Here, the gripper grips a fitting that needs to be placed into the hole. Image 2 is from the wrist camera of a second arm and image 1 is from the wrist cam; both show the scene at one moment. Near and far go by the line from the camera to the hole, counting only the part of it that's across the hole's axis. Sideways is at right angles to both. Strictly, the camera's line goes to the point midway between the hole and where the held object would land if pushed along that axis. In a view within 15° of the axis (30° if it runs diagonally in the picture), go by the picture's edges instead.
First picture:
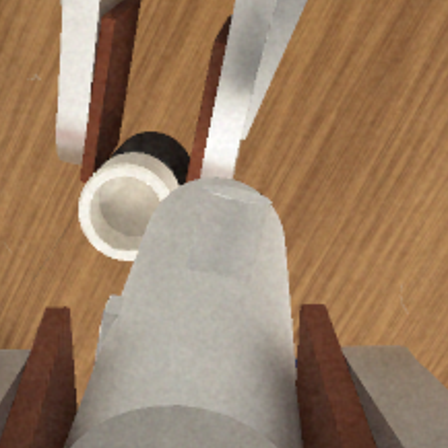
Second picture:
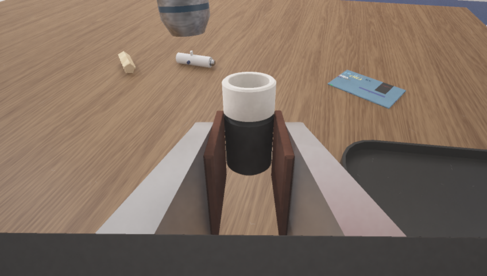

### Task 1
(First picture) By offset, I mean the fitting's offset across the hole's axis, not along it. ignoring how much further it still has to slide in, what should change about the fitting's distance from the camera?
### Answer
make it farther
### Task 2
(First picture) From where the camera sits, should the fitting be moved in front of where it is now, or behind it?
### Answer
behind
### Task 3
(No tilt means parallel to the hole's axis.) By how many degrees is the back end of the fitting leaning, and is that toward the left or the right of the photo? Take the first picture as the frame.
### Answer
3°, toward the right.
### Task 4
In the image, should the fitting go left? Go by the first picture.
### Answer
Yes
